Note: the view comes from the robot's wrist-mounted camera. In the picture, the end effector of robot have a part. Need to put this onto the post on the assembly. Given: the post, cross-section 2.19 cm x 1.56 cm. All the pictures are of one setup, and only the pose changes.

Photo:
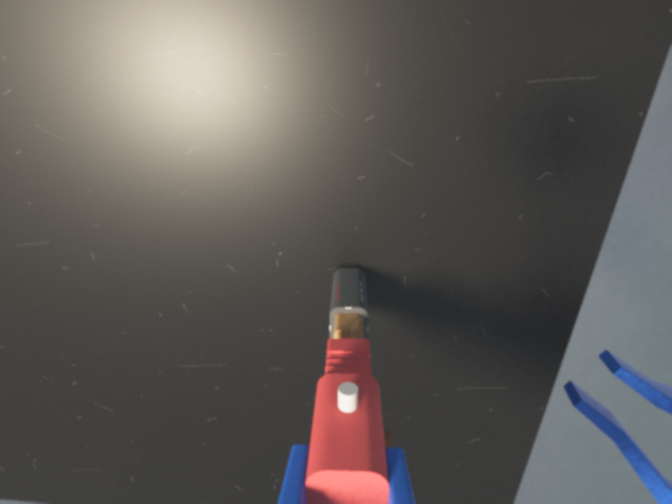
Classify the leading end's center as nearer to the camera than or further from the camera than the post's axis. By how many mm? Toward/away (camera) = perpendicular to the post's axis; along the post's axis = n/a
0 mm

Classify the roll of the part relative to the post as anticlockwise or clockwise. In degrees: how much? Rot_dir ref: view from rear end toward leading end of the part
0 degrees

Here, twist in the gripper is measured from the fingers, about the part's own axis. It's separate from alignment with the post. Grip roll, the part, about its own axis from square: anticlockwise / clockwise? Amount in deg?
0 degrees

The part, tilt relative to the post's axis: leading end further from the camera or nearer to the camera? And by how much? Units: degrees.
0 degrees
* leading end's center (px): (348, 360)

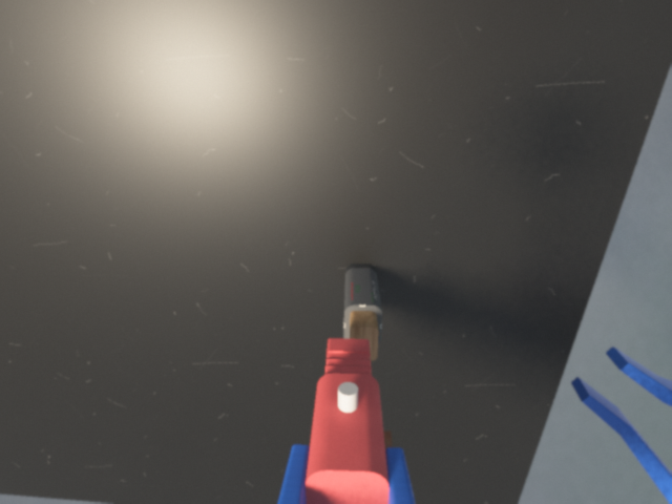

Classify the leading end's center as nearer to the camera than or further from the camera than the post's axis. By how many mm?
2 mm nearer

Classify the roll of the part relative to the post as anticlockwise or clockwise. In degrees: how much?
0 degrees

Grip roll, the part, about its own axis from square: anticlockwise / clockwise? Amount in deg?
0 degrees

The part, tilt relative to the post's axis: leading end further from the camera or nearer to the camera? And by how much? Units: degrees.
0 degrees
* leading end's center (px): (348, 360)

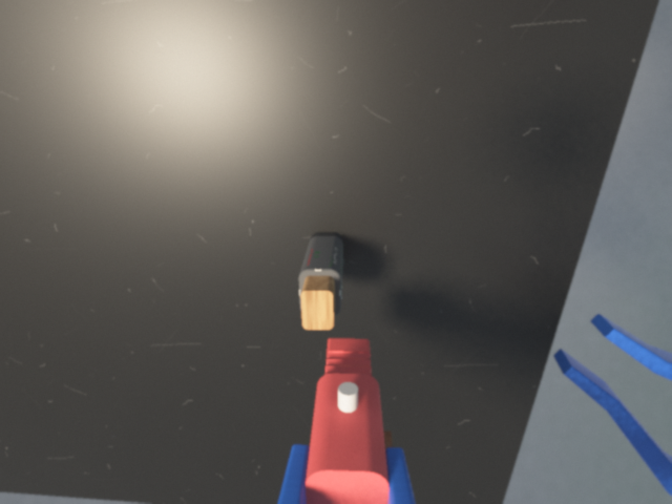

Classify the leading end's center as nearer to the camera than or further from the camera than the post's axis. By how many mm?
25 mm further

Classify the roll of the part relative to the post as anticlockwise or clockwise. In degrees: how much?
1 degree clockwise

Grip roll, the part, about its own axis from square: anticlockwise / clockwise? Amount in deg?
0 degrees

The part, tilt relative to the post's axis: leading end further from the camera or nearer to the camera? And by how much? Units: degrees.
0 degrees
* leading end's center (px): (348, 360)
